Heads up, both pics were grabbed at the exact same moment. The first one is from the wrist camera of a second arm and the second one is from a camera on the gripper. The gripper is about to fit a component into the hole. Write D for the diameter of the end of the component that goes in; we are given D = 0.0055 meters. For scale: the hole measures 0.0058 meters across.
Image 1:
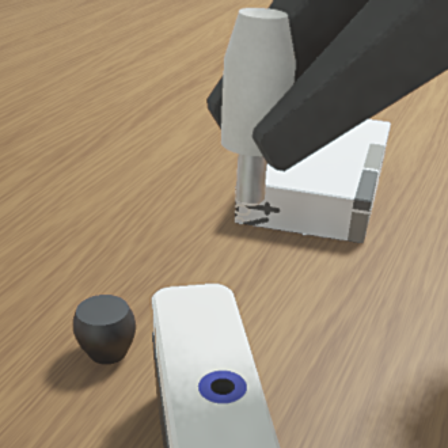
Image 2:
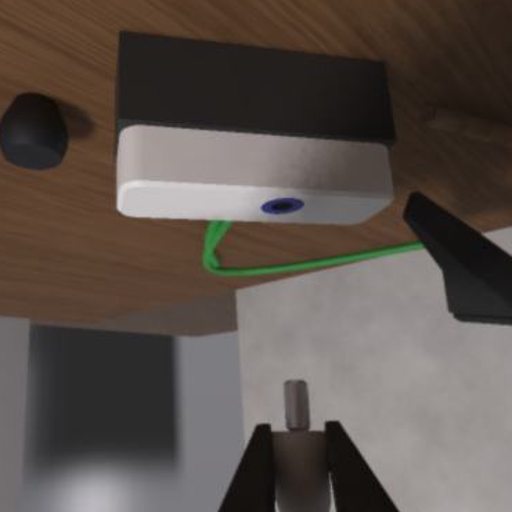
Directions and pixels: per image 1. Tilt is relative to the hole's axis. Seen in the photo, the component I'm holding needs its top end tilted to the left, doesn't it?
Yes
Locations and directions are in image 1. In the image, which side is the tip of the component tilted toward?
Left
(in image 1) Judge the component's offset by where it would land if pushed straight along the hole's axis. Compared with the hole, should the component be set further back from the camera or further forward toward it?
Further forward
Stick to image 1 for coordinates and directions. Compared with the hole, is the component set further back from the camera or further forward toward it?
Further back
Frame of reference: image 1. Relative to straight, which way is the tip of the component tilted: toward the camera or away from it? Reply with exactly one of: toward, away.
toward
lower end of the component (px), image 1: (249, 201)
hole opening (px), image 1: (222, 386)
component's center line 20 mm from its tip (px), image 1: (257, 91)
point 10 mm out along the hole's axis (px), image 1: (223, 353)
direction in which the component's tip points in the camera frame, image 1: [-0.07, 0.78, 0.62]
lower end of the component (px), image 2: (295, 380)
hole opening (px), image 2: (282, 206)
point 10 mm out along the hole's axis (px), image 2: (285, 242)
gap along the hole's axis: 44.8 mm
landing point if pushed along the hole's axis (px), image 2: (279, 198)
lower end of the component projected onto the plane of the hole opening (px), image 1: (242, 376)
